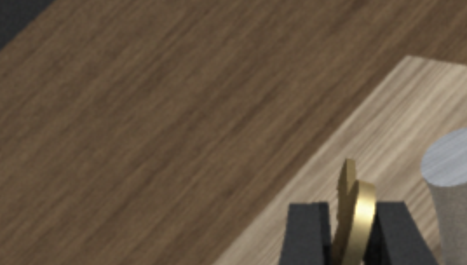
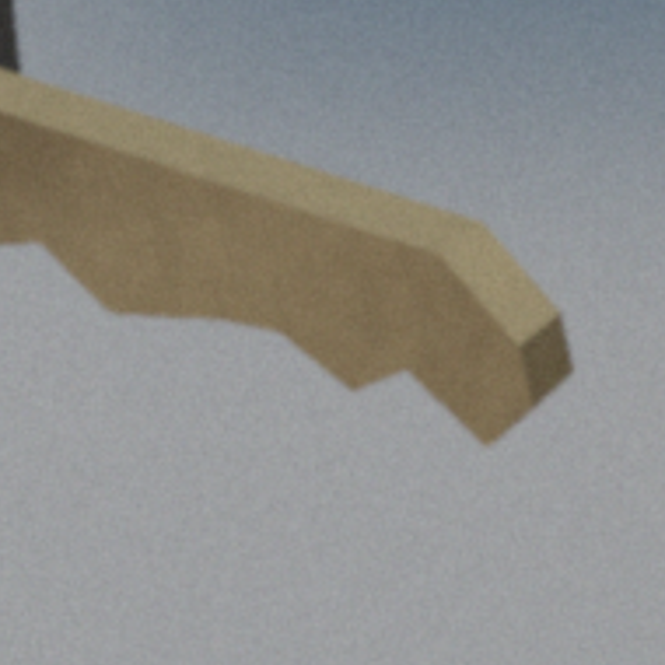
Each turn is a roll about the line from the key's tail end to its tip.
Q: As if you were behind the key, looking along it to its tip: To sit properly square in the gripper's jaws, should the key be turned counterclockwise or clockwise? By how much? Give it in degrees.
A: Counterclockwise, 17 degrees

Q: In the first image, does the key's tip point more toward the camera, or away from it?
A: Away

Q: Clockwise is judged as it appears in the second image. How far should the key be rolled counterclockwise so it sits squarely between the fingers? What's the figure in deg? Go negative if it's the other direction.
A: -17

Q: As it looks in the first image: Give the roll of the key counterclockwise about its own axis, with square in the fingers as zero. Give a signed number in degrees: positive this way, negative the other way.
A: -17

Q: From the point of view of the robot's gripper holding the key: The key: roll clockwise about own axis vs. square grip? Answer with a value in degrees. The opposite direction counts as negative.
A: 17
